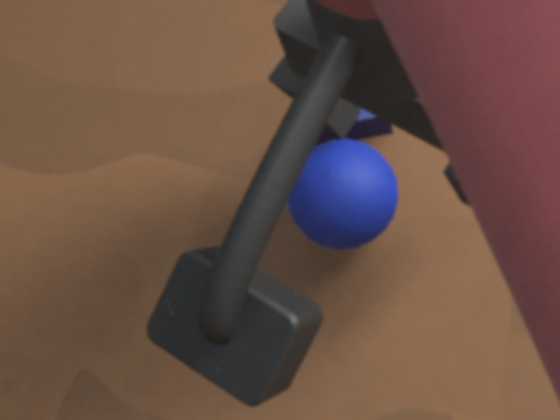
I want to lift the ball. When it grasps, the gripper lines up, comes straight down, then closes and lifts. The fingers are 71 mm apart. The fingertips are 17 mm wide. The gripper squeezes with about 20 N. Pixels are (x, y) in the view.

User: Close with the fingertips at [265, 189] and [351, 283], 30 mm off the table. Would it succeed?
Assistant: No.
